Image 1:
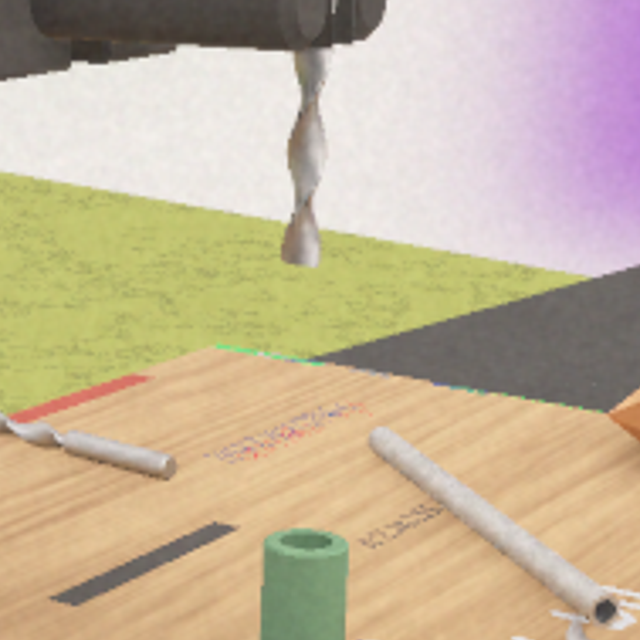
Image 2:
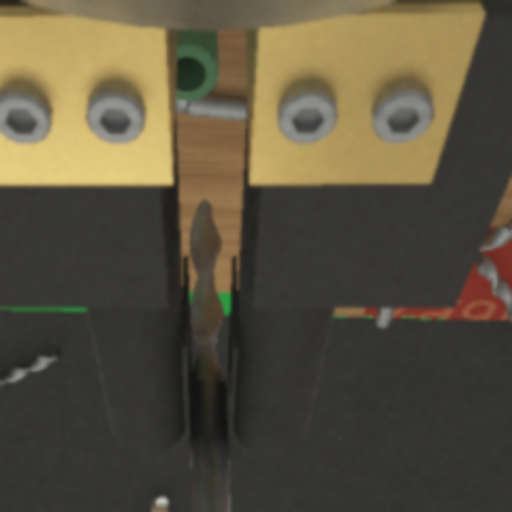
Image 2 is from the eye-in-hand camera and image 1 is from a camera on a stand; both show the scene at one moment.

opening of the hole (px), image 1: [306, 541]
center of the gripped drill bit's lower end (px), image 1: [299, 263]
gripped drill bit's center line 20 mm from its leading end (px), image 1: [307, 135]
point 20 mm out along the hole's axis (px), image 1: [311, 419]
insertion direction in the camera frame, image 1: [-0.05, 0.96, 0.29]
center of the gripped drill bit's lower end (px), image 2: [205, 211]
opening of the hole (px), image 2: [186, 74]
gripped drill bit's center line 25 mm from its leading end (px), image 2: [207, 321]
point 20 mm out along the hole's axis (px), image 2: [186, 142]
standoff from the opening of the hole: 43 mm
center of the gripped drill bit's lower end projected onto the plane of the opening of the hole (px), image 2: [205, 52]
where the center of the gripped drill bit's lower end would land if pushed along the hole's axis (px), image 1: [289, 528]

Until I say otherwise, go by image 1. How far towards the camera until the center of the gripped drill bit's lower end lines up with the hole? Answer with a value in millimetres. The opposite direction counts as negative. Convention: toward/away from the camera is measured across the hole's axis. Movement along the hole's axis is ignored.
6

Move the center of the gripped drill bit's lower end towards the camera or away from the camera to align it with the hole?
towards

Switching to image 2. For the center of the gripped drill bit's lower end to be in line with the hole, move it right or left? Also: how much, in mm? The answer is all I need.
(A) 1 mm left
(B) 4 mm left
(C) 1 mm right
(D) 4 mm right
B
